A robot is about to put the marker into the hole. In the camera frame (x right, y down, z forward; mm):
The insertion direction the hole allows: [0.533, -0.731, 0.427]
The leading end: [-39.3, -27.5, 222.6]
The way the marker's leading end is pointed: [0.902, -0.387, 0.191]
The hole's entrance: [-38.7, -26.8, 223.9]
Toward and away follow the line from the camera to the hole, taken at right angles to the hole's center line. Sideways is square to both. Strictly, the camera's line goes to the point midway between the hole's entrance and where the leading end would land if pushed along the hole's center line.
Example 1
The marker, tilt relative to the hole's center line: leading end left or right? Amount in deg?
right, 26.4°
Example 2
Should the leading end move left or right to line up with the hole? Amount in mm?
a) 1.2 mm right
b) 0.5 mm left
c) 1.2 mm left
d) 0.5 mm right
a
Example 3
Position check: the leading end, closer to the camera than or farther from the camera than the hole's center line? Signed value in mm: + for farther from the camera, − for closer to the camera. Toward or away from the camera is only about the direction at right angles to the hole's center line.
-1.1
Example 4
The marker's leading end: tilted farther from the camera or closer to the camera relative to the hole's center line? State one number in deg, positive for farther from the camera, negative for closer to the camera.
-19.4
